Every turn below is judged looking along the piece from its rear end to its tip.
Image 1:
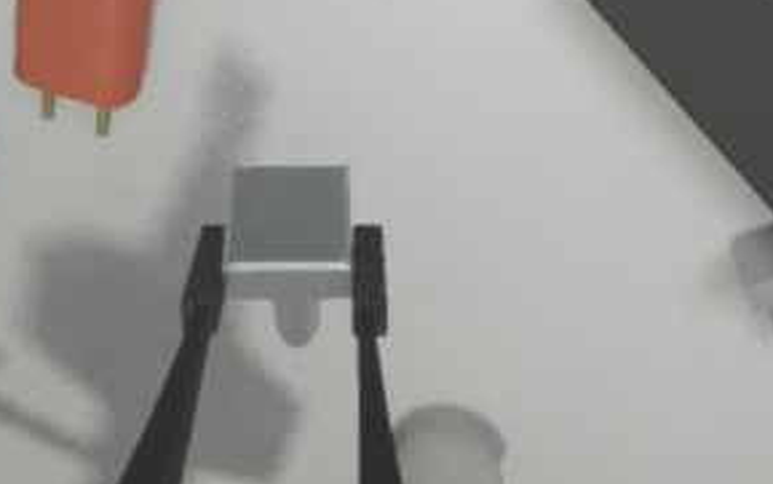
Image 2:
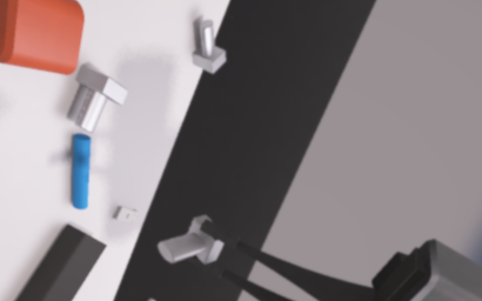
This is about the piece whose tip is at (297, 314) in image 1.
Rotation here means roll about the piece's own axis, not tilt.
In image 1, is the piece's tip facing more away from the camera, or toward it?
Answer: Away
